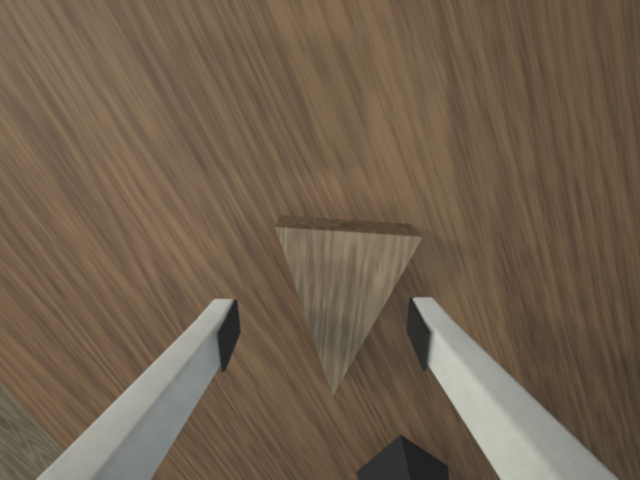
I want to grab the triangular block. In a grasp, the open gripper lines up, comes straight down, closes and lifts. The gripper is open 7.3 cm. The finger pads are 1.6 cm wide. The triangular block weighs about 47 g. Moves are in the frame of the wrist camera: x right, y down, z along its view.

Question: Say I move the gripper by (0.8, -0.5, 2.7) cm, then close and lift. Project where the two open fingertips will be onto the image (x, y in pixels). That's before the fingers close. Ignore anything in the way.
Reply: (266, 293) and (408, 292)

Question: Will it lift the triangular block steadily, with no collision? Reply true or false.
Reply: true

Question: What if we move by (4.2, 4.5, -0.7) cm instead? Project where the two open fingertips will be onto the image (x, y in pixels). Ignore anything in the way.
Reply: (336, 428) and (513, 428)

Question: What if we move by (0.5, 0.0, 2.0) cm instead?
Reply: (260, 305) and (407, 304)
